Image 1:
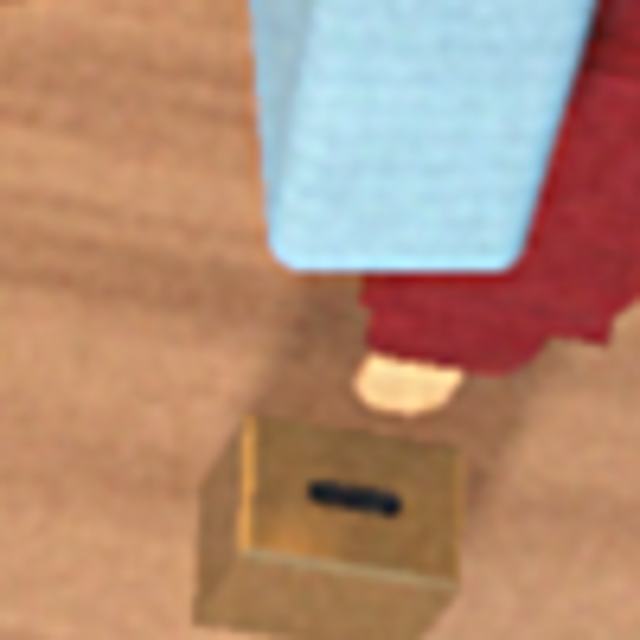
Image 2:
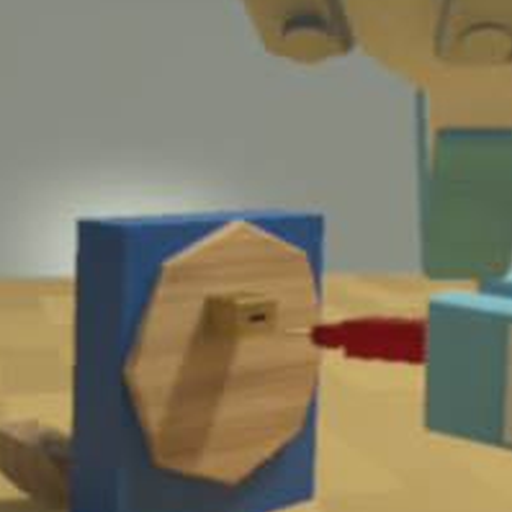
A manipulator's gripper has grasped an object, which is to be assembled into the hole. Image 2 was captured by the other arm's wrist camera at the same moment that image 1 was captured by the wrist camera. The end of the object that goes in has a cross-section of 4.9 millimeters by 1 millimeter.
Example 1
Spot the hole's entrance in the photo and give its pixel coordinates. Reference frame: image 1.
(355, 498)
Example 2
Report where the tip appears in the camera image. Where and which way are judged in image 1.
(391, 404)
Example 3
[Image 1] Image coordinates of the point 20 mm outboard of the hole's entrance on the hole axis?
(468, 341)
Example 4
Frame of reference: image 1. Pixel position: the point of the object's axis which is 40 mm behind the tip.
(596, 77)
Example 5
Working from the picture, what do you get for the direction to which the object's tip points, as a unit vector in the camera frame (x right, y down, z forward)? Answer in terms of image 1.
[-0.09, 0.46, 0.88]
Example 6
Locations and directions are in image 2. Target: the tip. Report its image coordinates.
(284, 331)
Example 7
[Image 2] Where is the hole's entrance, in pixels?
(257, 318)
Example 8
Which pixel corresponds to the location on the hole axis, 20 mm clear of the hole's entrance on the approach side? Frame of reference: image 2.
(321, 331)
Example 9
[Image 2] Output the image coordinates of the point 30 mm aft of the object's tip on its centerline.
(394, 339)
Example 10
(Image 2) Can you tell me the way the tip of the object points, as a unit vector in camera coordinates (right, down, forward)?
[-0.79, 0.02, 0.61]
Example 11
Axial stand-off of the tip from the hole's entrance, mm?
8.4 mm
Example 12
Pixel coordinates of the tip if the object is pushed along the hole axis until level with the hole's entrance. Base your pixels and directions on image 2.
(258, 325)
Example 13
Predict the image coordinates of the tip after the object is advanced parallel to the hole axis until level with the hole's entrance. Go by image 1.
(347, 467)
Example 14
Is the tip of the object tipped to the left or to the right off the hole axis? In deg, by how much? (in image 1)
right, 5 degrees
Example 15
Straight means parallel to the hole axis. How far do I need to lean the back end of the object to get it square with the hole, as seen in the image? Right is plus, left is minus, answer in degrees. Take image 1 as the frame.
5°
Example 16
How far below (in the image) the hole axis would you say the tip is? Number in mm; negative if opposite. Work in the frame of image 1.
-1.8
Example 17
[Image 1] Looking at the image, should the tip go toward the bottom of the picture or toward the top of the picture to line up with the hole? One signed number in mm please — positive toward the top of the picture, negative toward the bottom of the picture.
-1.8
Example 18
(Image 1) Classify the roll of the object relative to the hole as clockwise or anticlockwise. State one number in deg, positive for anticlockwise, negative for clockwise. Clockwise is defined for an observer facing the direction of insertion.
-2
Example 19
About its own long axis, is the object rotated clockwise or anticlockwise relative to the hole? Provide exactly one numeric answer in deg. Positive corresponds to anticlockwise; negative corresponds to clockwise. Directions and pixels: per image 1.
-2
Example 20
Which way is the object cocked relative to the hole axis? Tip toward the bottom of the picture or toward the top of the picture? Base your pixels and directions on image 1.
up
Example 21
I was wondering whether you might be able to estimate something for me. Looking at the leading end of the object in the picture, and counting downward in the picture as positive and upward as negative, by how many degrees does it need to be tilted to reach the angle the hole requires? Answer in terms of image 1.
+4°
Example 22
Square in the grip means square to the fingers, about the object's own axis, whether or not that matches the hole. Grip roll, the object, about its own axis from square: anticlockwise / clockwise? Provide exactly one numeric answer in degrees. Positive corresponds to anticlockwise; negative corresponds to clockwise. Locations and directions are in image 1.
-8
